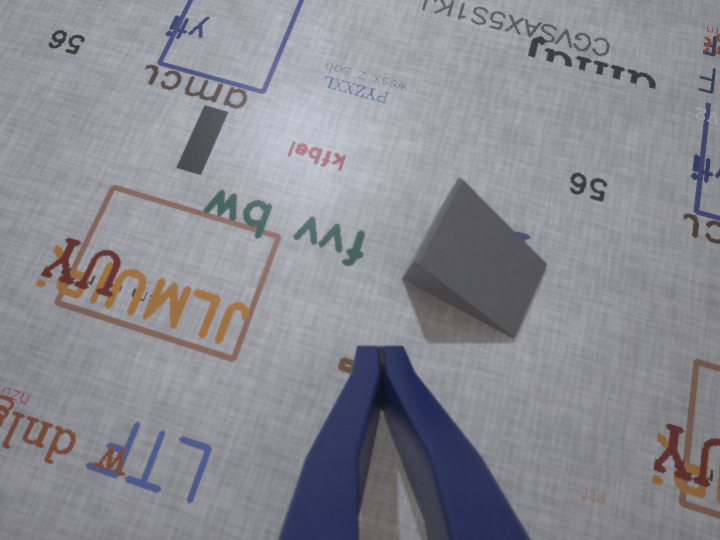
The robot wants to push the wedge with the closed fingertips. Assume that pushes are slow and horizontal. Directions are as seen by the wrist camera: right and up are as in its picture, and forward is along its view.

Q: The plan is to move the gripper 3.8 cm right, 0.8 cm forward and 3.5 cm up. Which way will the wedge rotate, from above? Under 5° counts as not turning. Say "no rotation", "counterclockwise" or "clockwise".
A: counterclockwise

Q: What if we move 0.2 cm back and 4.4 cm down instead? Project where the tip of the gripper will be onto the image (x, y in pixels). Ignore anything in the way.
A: (380, 470)

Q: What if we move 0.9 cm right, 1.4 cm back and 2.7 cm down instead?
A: (403, 446)

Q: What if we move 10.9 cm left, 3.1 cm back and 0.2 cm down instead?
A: (72, 400)
